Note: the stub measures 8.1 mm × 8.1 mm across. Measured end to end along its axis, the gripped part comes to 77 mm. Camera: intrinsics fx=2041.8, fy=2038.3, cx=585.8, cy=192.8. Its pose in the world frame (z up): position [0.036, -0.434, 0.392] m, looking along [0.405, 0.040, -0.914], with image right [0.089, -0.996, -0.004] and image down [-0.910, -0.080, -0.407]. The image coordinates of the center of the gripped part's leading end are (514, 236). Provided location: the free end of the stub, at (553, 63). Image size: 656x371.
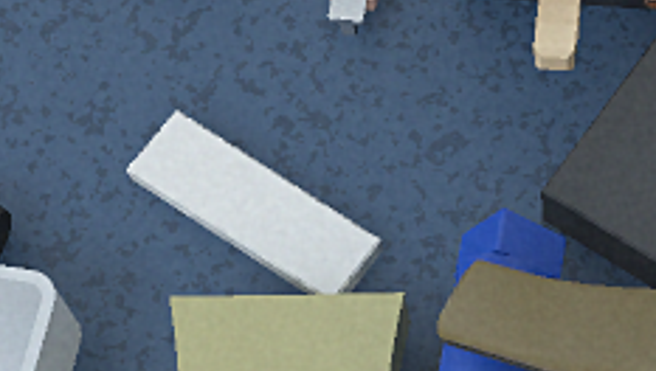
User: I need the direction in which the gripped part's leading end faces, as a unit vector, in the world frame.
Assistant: [0.99, -0.04, -0.15]
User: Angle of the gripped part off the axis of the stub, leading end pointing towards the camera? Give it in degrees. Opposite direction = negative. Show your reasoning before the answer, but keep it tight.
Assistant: Leading end at (514, 236)
20 mm back along its center line: (498, 324)
If it were straight, that would be at (503, 331)
The difference has a component of 5.2 px towards the camera
At about 1.77 px/mm, that's 5.2 / 1.77 = 2.9 mm
Its back end leans asin(2.9 / 20) = 8° that way, so its leading end points away from the camera
So: -8
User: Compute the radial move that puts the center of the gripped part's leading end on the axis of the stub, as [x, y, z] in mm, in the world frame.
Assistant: [0.0, -4.7, 9.8]
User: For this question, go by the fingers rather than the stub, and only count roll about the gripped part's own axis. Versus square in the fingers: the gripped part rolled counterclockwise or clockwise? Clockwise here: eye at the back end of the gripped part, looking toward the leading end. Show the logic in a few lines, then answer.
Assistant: Across its leading end, its midline runs from (481, 220) to (546, 252)
Square in the fingers, that would run from (496, 215) to (531, 256)
So it's rolled about 28° counterclockwise
So: Counterclockwise
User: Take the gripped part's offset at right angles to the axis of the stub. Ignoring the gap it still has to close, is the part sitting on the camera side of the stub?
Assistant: No
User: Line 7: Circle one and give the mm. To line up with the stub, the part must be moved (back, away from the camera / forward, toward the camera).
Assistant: Forward, toward the camera, 10.2 mm
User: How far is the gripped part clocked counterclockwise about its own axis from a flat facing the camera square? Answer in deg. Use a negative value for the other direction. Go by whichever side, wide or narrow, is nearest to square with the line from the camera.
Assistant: -30
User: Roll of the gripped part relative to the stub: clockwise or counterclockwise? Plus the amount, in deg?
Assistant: Clockwise, 36 degrees
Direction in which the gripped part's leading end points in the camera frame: [0.13, -0.83, 0.54]
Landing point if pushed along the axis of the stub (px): (531, 84)
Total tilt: 9 degrees
